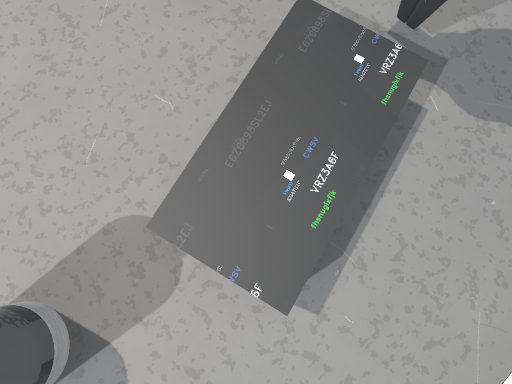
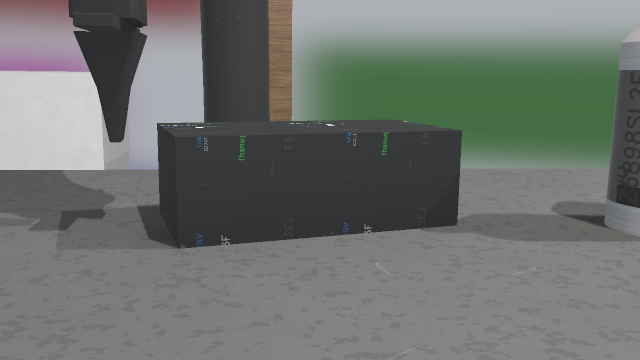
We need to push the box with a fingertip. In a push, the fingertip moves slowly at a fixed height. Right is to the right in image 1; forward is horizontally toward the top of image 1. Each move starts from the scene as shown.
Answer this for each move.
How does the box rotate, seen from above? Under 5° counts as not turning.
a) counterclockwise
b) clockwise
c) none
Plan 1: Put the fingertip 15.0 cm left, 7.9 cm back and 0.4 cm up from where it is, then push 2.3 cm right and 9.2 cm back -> a
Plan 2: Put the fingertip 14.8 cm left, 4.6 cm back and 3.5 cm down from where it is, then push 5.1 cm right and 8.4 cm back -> a
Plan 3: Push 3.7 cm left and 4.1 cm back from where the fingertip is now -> c
